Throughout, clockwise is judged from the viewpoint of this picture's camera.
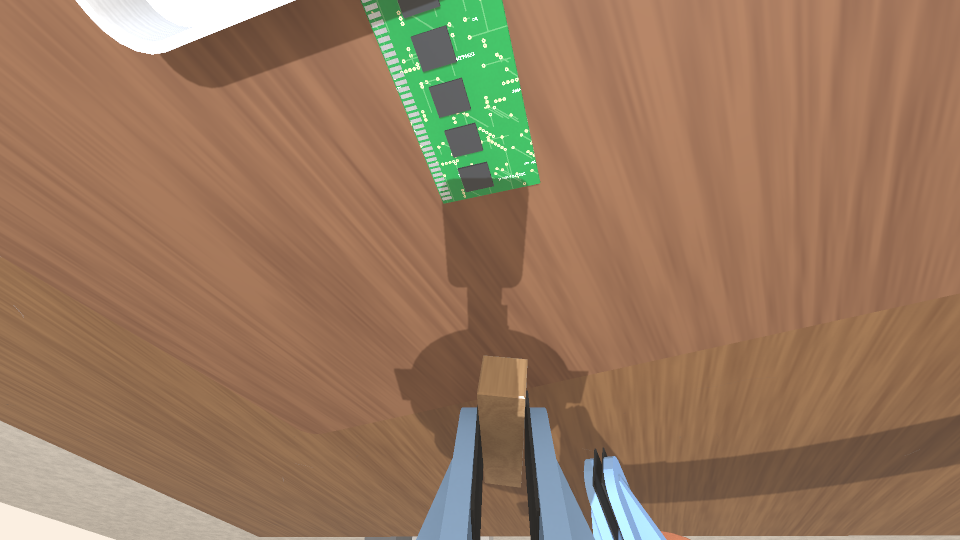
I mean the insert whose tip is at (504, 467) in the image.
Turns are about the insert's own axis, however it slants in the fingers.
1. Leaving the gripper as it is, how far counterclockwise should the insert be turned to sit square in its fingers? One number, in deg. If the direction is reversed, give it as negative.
+6.3
